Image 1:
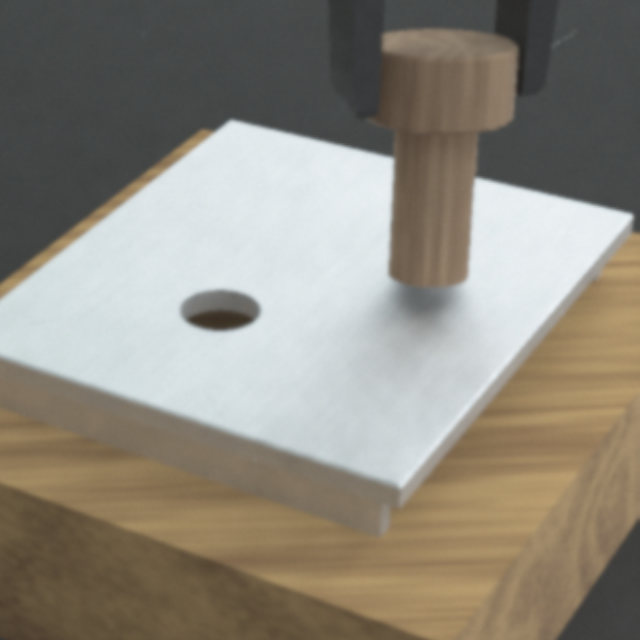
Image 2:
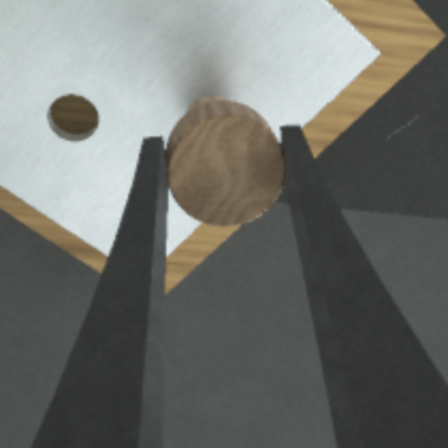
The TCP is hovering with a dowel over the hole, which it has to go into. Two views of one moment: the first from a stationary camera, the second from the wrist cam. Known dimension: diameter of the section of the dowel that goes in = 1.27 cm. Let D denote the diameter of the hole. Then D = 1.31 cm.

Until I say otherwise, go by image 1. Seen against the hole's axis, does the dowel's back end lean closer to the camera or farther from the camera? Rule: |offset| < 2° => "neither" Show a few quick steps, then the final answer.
Tip at (428, 274)
30 mm back along its center line: (438, 89)
If it were straight, that would be at (439, 103)
The difference has a component of 17.3 px farther from the camera
At about 2.79 px/mm, that's 17.3 / 2.79 = 6.2 mm
Its back end leans asin(6.2 / 30) = 12° that way, so its tip points closer to the camera
=> farther

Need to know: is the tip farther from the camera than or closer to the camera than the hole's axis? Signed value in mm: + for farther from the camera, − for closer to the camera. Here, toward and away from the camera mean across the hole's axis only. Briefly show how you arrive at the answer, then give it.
Image 1: tip at (428, 274), hole at (220, 310)
Image 2: tip at (210, 120), hole at (73, 118)
Let g be the gap along the axis, d the offset away from image 1's camera, and s the offset to the right in image 1
s ≈ 32.6 mm
In image 1 it looks 5.6 mm out along the axis: 0.86 g + 0.52 d - 0.03 s = 5.6
In image 2 it looks -9.8 mm out along the axis: 0.47 g - 0.88 d - 0.1 s = -9.8
Solving: g = 2.4 mm, d = 8.7 mm
=> 8.7
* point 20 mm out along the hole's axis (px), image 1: (220, 198)
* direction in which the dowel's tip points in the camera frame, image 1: [0.02, 0.93, 0.36]
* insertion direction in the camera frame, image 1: [0.05, 0.84, 0.54]
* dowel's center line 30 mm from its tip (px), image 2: (223, 160)
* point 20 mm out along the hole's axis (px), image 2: (59, 159)
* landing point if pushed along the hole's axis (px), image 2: (210, 116)
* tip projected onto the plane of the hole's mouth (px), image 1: (427, 287)
